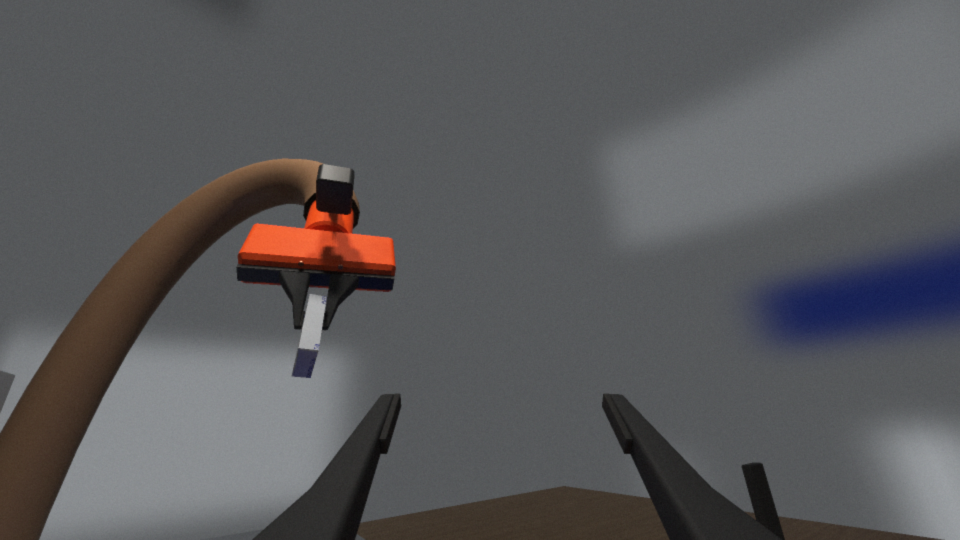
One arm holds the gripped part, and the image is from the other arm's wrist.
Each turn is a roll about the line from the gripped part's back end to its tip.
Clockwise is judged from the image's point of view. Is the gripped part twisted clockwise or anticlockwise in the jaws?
clockwise
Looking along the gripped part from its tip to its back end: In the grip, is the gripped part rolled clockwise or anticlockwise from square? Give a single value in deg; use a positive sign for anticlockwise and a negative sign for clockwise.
-9
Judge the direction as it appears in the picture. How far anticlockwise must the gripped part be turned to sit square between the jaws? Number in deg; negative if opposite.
9
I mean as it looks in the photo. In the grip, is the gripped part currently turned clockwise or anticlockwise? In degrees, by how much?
9 degrees clockwise
